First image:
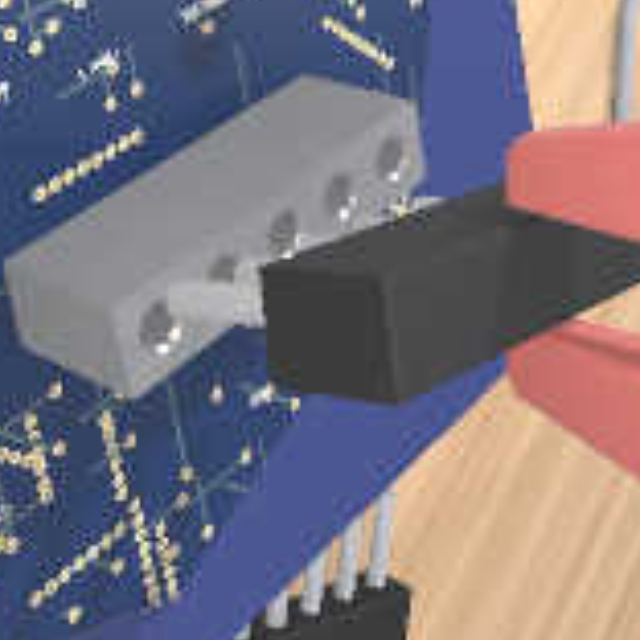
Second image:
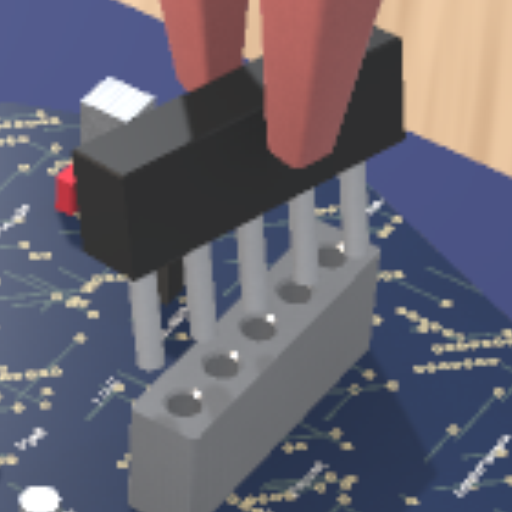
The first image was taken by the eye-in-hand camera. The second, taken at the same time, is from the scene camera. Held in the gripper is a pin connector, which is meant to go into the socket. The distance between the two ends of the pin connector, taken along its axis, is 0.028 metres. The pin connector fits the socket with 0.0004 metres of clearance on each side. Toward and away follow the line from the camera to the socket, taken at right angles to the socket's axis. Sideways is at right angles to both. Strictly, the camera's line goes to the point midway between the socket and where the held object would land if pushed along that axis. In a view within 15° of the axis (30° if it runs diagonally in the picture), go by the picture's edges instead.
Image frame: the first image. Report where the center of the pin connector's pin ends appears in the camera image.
(308, 251)

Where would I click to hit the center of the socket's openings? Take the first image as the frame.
(286, 236)

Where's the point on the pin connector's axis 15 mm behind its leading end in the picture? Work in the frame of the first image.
(432, 260)

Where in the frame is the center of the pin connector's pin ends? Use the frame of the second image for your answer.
(255, 306)

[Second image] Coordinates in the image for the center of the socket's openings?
(259, 326)

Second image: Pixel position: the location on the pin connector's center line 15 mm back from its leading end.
(247, 194)

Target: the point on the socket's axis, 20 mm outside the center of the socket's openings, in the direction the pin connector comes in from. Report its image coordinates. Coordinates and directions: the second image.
(269, 193)

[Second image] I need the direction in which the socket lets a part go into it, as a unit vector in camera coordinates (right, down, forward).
[-0.04, 0.61, 0.79]

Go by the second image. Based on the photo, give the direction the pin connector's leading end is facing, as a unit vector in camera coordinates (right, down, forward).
[0.08, 0.73, 0.68]

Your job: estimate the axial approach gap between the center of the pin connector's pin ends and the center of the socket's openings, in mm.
4.0

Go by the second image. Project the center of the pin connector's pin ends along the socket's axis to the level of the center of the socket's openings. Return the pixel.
(253, 331)

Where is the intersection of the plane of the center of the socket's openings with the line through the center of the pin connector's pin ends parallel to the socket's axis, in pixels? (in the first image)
(278, 241)

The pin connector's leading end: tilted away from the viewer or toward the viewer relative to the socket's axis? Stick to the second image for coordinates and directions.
toward

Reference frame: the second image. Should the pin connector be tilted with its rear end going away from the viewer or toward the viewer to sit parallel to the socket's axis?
toward

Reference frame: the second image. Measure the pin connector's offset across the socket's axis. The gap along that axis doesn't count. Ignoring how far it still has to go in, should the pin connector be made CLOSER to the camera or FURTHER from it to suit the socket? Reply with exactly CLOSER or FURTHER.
FURTHER

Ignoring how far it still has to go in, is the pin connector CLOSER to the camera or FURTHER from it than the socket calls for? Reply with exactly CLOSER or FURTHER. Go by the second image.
CLOSER

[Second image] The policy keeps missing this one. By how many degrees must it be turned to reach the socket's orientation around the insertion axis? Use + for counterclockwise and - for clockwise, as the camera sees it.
16°

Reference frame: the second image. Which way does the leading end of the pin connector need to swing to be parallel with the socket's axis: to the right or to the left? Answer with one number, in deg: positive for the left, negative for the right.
8

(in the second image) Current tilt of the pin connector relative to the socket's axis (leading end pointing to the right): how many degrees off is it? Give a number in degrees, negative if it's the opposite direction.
8
